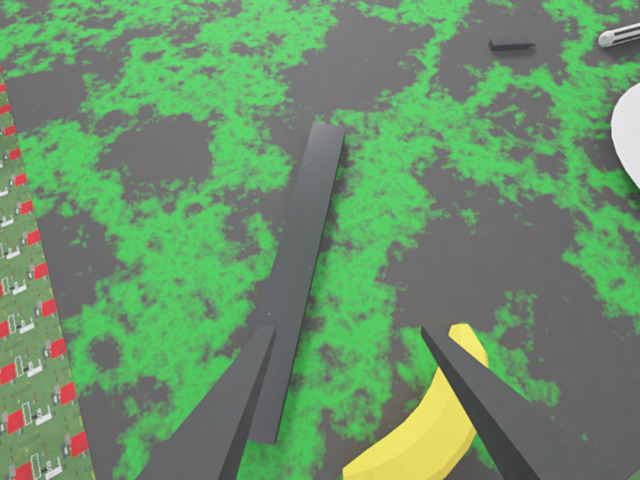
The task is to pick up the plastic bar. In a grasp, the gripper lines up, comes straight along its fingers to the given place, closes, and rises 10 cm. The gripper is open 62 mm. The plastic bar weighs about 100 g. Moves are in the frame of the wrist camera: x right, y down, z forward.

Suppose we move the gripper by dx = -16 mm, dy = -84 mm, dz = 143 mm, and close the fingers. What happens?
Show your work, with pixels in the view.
Open fingertips: (279, 187) and (351, 186)
Their height above the table: 9 mm
Way in: clear.
The fingers overlap it by 7 mm from their tips.
Width at the pads: 32 mm
Once gripped, the pads press on it about 15° from head-on.
Weight: about 100 g
Center of mass: (298, 252)
The pads can hold that.
Answer: It's held firmly, and lifts cleanly.

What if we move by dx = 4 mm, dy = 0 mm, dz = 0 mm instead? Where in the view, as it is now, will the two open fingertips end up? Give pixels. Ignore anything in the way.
(286, 330) and (431, 329)

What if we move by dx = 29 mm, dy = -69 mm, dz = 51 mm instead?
(336, 189) and (443, 187)

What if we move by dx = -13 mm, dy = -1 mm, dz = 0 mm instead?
(245, 327) and (389, 327)

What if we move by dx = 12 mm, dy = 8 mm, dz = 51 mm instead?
(308, 319) and (415, 318)

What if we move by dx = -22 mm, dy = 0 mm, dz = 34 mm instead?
(243, 312) and (360, 312)

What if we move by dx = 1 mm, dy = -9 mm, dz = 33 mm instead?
(286, 297) and (403, 296)

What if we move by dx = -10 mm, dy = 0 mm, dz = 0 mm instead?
(253, 331) and (398, 330)

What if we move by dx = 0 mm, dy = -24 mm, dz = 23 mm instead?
(282, 269) and (406, 269)
